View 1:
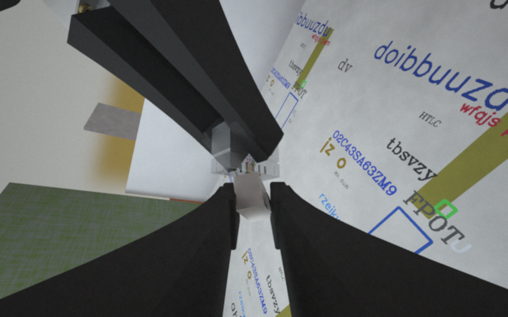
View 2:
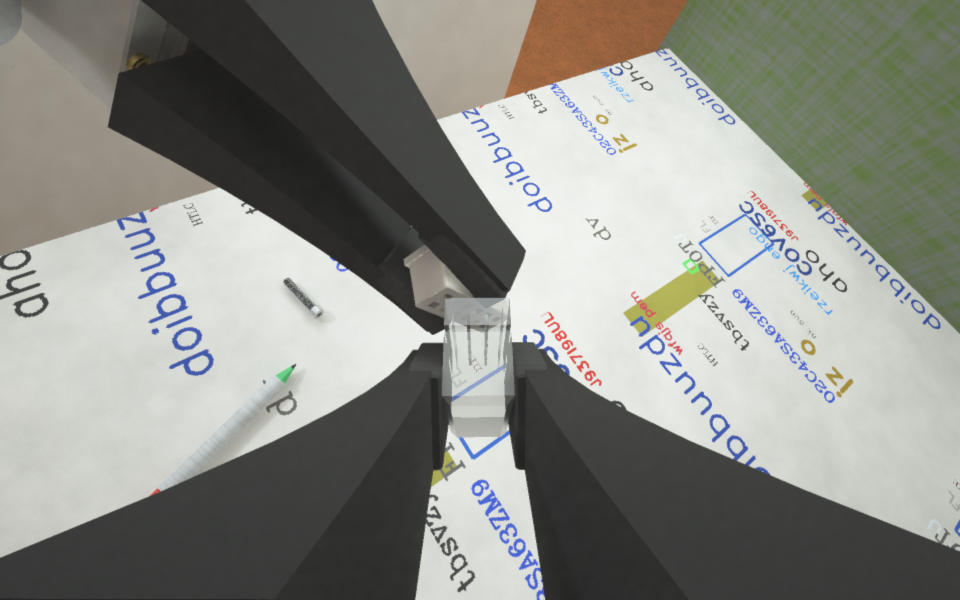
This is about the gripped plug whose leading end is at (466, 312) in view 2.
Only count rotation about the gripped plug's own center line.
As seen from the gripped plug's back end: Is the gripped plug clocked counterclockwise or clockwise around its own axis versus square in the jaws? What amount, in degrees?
Counterclockwise, 9.8°

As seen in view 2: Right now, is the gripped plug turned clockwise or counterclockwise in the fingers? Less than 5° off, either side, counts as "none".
Clockwise

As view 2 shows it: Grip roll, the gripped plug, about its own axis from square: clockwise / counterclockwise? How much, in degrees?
Clockwise, 9.8°
